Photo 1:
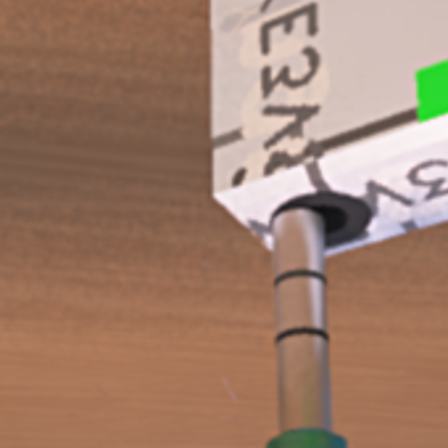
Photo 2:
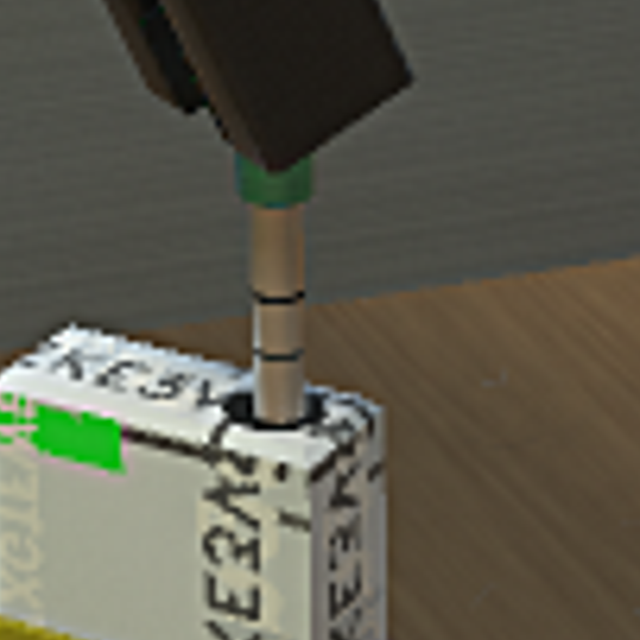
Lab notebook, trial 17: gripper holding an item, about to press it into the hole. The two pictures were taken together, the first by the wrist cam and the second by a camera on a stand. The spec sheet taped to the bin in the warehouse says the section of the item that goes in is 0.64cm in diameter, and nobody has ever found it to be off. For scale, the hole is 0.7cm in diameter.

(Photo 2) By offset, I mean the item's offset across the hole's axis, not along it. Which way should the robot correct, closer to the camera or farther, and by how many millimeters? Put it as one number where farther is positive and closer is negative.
+3.0 mm

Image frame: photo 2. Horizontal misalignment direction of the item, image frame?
right
